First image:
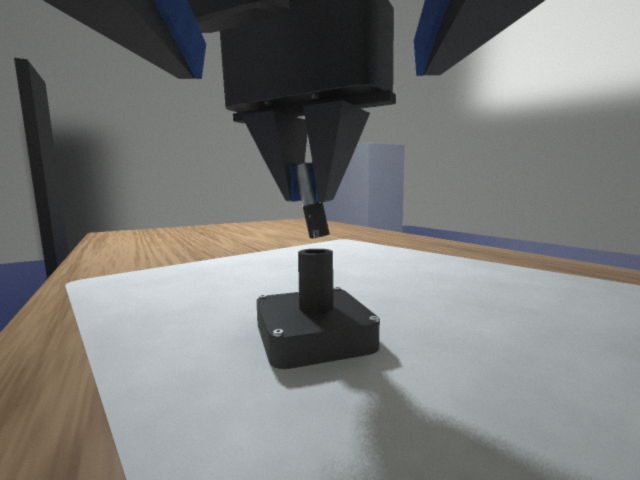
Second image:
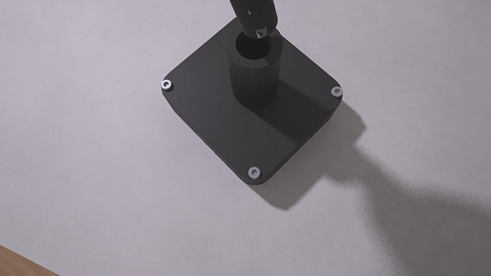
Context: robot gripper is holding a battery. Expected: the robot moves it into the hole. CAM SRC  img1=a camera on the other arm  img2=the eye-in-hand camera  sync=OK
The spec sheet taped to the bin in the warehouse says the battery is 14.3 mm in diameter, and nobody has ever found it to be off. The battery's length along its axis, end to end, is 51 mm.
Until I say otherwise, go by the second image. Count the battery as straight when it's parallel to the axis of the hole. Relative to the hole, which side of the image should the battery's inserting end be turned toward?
Left

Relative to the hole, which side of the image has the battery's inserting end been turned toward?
Right

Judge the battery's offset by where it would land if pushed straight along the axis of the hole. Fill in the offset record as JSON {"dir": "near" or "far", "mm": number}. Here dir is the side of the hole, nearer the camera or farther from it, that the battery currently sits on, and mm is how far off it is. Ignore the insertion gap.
{"dir": "far", "mm": 2.5}

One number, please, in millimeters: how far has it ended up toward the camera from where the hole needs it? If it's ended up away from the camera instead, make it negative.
-2.5 mm

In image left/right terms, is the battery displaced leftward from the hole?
No

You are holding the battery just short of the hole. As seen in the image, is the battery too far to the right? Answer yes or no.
Yes
